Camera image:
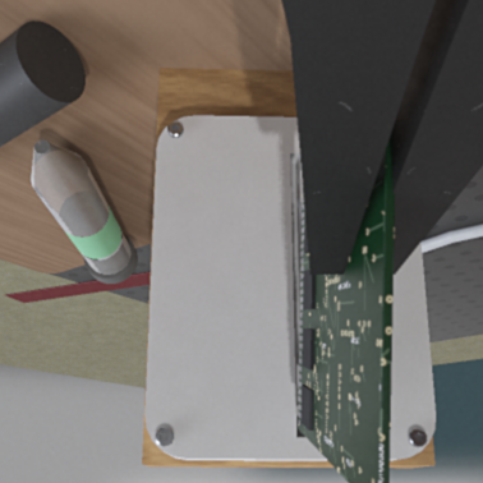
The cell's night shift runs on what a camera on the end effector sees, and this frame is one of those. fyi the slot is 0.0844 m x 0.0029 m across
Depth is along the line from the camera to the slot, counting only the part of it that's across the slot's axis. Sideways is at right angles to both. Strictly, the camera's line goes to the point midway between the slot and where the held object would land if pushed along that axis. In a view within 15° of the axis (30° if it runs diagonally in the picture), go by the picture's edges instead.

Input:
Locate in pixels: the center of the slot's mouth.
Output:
[298, 286]

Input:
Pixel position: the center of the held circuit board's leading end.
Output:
[303, 271]

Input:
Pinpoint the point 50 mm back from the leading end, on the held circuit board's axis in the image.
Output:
[353, 249]

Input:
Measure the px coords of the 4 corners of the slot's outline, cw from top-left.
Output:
[290, 155], [299, 155], [307, 434], [296, 434]

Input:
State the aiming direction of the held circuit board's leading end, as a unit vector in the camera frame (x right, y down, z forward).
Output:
[-0.08, -0.01, 1.00]

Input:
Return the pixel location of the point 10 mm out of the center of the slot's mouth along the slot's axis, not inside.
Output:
[302, 273]

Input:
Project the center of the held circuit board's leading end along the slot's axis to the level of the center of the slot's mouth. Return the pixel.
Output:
[298, 285]

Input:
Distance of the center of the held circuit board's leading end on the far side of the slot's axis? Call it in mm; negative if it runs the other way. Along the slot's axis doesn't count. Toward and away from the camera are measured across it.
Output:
+0.1

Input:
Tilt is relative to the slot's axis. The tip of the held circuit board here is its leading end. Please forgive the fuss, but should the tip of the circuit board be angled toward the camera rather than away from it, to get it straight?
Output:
Yes

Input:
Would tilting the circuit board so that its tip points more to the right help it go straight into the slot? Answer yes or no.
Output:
yes

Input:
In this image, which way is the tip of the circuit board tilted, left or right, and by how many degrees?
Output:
Left, 8 degrees
